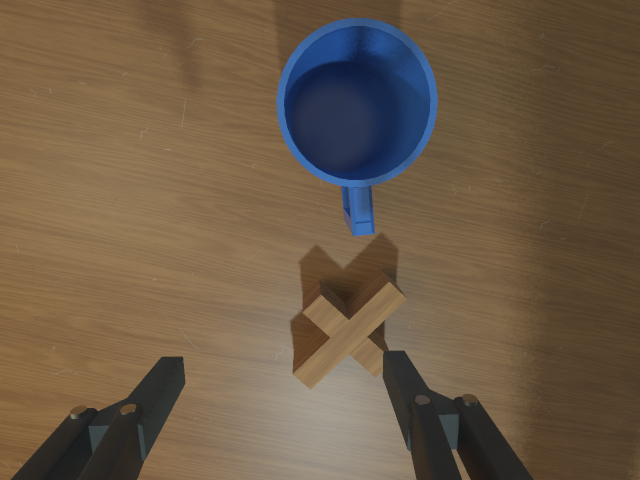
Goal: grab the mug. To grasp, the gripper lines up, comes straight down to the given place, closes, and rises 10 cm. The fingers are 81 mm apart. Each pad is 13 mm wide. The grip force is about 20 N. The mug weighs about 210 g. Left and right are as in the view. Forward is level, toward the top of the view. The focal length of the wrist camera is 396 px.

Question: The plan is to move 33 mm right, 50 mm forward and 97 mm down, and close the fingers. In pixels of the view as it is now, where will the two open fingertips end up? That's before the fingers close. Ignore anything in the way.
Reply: [278, 213] and [408, 211]

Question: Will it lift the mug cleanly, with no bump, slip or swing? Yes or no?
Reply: Yes

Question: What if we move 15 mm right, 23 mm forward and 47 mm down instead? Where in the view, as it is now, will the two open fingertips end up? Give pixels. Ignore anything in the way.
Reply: [237, 280] and [394, 276]

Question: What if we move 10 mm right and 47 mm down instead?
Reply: [231, 321] and [385, 318]

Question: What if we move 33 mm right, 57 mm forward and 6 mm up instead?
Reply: [260, 234] and [480, 231]

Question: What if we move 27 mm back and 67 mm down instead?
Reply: [222, 350] and [359, 346]
